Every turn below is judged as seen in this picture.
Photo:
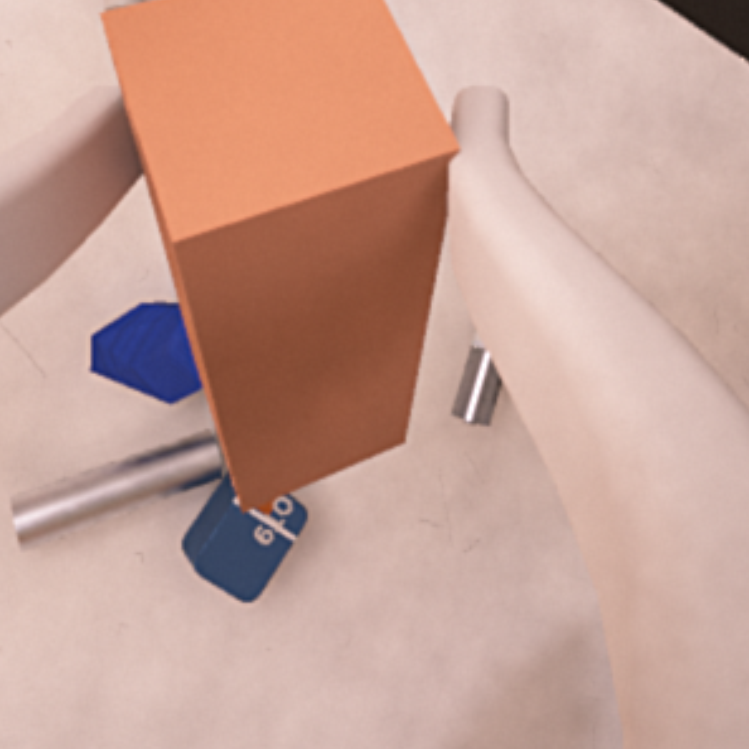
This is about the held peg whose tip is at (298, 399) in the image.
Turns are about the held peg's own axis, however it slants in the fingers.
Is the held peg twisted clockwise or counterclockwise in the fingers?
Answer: counterclockwise
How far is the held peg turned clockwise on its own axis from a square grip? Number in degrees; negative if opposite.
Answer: -26
